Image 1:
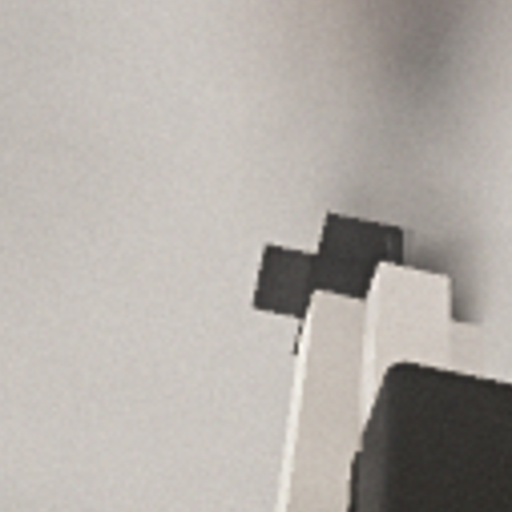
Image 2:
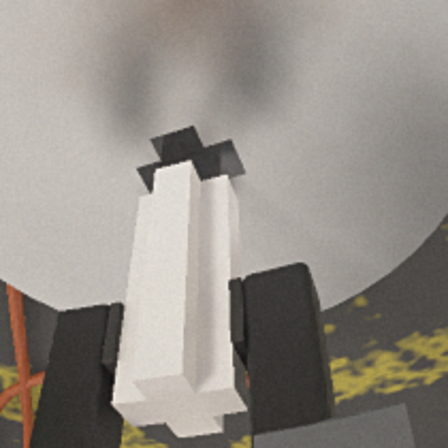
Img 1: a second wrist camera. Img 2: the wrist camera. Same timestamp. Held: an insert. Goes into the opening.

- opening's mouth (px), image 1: (350,295)
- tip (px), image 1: (390,334)
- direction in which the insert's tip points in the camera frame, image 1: [0.02, -0.46, 0.89]
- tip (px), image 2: (189,199)
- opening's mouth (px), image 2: (191,171)
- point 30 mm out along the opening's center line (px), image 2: (187,264)
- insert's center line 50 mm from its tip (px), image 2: (181,377)
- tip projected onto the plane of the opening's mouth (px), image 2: (189,192)
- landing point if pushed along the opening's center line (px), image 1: (391,321)
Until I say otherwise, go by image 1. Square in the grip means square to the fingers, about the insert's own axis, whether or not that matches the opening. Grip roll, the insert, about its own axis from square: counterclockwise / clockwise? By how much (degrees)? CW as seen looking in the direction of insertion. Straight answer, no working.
0°
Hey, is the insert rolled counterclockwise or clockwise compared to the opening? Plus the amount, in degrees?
clockwise, 2°
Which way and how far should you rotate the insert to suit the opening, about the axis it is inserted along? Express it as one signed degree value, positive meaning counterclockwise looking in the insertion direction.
+2°
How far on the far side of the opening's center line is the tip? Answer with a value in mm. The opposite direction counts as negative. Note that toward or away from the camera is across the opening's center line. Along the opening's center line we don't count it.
+4
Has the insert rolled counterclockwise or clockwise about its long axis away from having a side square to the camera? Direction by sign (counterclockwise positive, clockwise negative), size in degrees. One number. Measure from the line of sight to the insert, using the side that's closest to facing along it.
-13
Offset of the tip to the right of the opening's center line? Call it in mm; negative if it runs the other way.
+5
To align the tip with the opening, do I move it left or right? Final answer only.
left
